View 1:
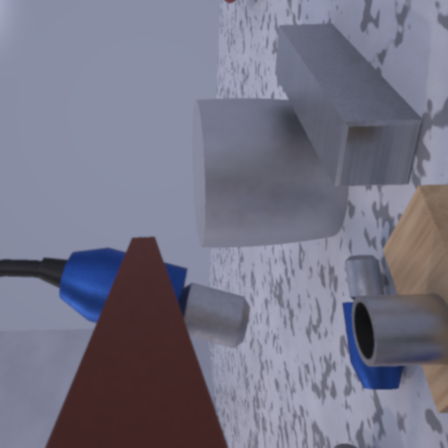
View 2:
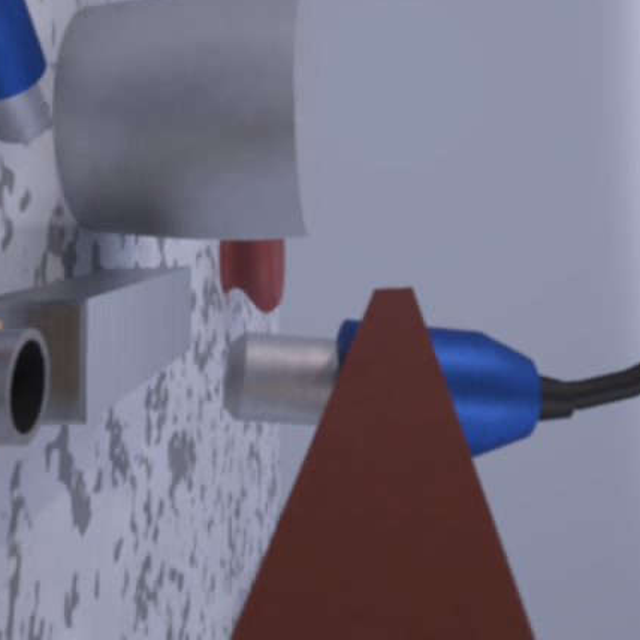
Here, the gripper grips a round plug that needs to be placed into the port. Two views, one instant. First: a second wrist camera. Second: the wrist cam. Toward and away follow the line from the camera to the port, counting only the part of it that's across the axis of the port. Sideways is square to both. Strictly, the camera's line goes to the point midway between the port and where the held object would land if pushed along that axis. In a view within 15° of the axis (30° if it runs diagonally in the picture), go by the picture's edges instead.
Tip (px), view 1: (246, 324)
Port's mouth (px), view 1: (363, 330)
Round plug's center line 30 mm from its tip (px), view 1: (105, 285)
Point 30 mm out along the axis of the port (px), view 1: (212, 334)
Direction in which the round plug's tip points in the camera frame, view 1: [0.96, 0.21, -0.16]
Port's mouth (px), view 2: (28, 386)
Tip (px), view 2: (227, 374)
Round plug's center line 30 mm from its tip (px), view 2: (463, 392)
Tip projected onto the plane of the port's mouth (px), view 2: (36, 380)
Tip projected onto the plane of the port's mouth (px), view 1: (359, 321)
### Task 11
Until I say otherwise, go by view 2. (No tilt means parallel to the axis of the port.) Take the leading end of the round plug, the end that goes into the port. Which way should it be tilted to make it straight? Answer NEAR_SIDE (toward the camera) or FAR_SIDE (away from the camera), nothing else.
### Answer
FAR_SIDE
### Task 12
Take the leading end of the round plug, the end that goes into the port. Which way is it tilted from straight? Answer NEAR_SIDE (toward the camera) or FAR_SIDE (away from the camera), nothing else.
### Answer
NEAR_SIDE
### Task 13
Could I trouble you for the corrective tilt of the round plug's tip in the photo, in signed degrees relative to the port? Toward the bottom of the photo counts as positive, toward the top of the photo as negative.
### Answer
+5.8°
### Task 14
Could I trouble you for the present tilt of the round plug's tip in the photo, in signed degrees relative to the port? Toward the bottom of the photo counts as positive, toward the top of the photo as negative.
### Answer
-5.8°
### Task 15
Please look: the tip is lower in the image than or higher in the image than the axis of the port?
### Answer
Higher
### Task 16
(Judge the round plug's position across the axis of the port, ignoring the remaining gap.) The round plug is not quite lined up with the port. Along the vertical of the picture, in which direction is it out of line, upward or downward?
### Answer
Upward
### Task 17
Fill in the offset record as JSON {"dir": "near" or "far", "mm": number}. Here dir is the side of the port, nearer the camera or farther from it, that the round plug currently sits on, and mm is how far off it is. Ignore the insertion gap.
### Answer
{"dir": "far", "mm": 2.4}
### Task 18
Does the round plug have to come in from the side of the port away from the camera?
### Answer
Yes
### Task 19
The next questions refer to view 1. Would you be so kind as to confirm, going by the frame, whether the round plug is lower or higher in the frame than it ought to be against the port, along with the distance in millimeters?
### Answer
Higher, 1.7 mm
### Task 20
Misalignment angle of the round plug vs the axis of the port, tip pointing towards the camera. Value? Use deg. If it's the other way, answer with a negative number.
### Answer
+3.2
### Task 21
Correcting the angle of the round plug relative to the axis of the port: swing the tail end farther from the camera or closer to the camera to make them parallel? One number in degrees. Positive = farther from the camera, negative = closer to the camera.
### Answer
-3.2
